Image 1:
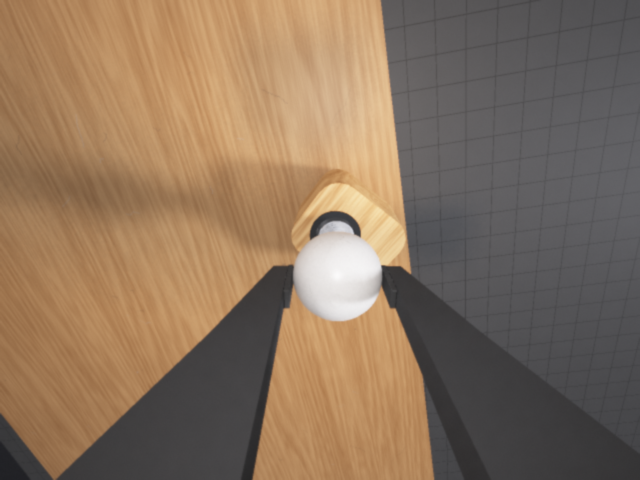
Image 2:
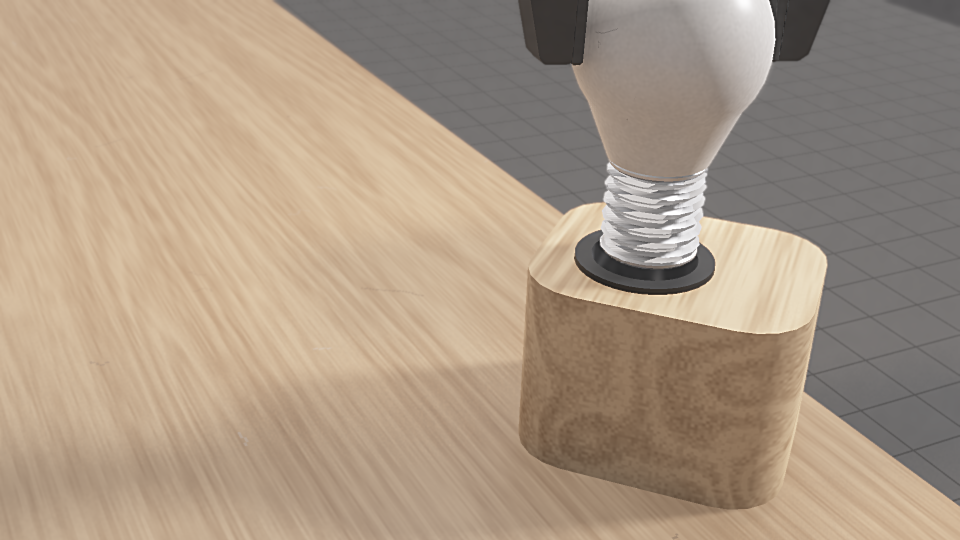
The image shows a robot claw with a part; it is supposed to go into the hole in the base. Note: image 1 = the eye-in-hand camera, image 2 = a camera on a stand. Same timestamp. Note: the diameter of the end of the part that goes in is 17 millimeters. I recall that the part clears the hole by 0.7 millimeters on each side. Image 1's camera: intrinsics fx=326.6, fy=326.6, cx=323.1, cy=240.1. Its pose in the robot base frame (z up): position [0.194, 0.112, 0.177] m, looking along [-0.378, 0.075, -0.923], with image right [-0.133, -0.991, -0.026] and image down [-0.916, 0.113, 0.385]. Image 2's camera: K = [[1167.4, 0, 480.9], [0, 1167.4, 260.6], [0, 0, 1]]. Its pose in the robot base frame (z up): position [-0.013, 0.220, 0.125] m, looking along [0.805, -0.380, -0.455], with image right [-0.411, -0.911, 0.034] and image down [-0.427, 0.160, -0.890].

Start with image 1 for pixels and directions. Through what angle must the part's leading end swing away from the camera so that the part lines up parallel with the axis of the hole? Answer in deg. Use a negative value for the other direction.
0
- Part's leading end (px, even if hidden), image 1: (336, 237)
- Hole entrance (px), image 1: (335, 236)
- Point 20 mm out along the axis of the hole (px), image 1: (335, 254)
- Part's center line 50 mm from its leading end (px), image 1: (337, 295)
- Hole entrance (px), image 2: (644, 255)
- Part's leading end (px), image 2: (648, 248)
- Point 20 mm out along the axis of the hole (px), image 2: (656, 147)
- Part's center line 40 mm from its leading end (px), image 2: (673, 19)
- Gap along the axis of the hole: 1.3 mm
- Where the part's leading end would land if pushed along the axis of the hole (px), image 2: (647, 255)
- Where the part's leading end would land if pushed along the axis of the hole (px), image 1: (336, 236)
